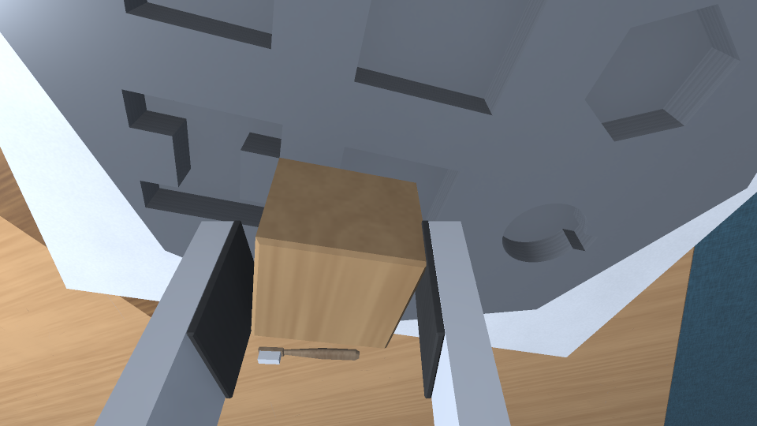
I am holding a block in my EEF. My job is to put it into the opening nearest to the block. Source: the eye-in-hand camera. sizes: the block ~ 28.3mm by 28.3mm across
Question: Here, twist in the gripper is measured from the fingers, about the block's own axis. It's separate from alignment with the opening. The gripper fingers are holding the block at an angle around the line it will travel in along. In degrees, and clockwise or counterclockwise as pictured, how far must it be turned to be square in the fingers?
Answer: 14 degrees, counterclockwise

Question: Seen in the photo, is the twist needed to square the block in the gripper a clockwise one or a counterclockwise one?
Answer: It's a counterclockwise twist.

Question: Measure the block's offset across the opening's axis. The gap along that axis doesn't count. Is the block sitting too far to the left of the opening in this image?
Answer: Yes

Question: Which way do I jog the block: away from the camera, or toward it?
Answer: away

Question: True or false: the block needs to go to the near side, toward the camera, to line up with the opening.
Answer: False

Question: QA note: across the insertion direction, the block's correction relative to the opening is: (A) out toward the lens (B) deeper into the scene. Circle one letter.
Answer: B

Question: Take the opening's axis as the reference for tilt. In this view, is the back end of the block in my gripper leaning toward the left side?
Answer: No

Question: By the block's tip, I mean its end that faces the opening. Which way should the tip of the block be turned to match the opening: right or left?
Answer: Right

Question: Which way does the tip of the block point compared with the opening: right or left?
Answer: Left
